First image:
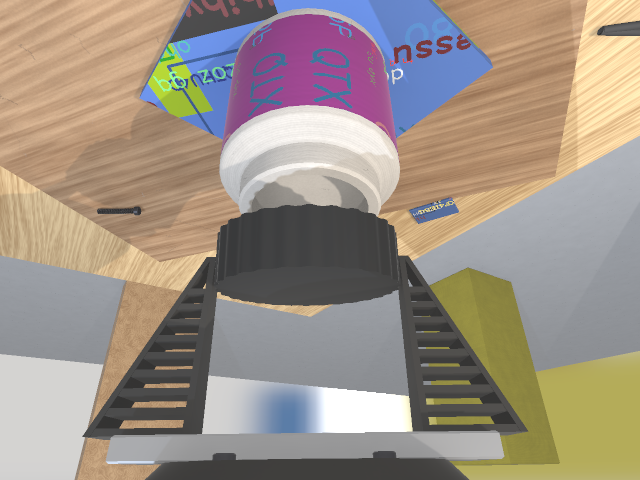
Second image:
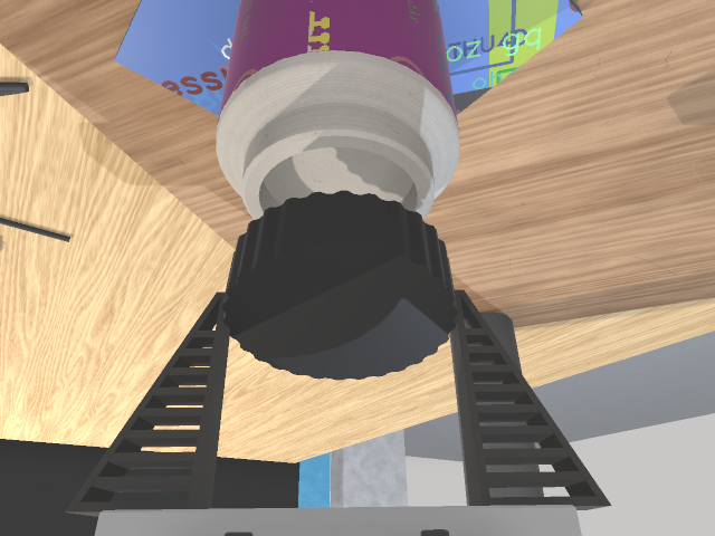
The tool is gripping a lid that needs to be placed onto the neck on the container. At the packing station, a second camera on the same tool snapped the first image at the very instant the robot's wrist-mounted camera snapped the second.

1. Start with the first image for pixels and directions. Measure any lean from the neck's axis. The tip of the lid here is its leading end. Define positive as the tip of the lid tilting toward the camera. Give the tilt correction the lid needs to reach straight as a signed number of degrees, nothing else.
-10.8
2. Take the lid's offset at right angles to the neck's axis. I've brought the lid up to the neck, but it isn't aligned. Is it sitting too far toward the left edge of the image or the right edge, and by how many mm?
The left edge, 0.8 mm
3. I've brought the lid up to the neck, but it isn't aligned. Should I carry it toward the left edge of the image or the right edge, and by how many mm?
The right edge, 0.8 mm
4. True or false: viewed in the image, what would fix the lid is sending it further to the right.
True
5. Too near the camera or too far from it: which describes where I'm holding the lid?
Too near the camera.
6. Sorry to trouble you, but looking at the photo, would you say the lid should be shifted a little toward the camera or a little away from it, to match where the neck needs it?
away
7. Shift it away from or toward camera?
Away
